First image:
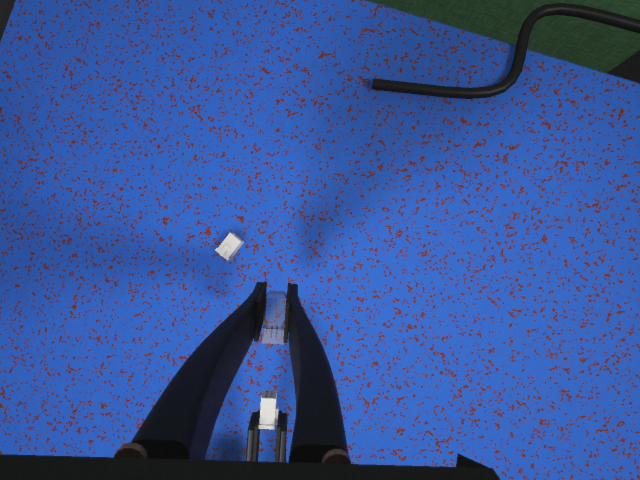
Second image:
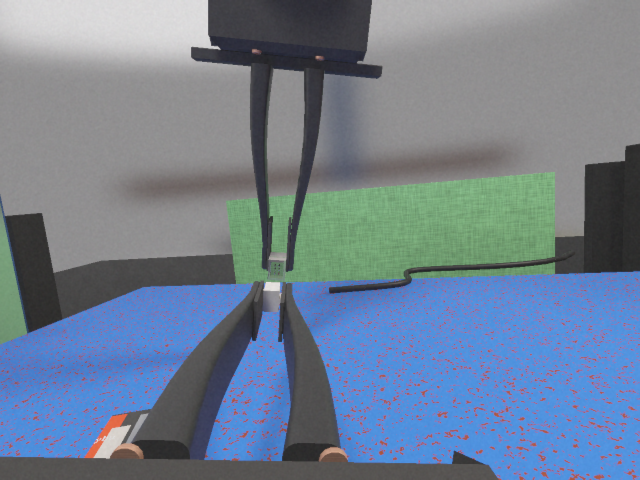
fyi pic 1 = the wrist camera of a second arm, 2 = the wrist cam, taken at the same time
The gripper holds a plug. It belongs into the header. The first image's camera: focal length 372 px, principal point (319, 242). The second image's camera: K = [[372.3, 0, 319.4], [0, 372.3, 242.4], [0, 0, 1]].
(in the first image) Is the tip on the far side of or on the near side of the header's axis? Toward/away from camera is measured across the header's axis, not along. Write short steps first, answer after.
The first image: tip at (269, 393), header at (273, 339)
The second image: tip at (272, 290), header at (276, 270)
Let g be the gap along the axis, d the offset away from the first image's camera, and s the offset to the right in the first image
s ≈ -0.3 mm
In the first image it looks 26.8 mm out along the axis: 0.96 g - 0.29 d = 26.8
In the second image it looks 11.2 mm out along the axis: 0.26 g + 0.96 d - 0.08 s = 11.2
Solving: g = 29.1 mm, d = 3.8 mm
Answer: far side
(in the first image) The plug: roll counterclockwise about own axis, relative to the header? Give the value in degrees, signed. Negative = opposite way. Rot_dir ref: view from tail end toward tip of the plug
1
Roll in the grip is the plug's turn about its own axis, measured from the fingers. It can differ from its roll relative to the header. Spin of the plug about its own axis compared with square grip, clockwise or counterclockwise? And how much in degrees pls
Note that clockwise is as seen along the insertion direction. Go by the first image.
1° counterclockwise
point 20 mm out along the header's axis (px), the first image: (271, 379)
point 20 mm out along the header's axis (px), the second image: (275, 279)
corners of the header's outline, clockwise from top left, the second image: (270, 261), (283, 262), (282, 278), (269, 277)
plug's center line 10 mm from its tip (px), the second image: (271, 297)
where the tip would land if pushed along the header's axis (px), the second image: (275, 275)
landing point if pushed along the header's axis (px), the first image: (273, 337)
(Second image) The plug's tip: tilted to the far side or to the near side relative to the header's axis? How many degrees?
2° to the near side
